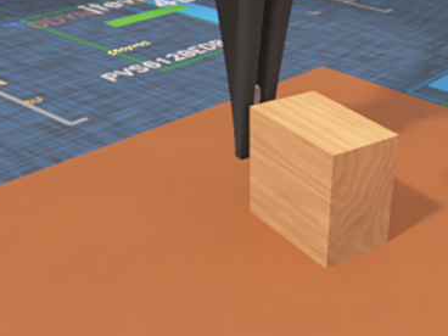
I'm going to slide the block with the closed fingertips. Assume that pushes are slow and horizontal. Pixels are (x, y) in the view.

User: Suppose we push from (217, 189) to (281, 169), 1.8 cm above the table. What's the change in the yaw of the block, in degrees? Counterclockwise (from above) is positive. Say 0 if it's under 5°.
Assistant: -33

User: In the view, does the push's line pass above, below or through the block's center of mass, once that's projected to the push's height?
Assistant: Above it

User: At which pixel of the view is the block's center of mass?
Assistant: (319, 175)

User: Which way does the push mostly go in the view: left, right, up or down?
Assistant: right
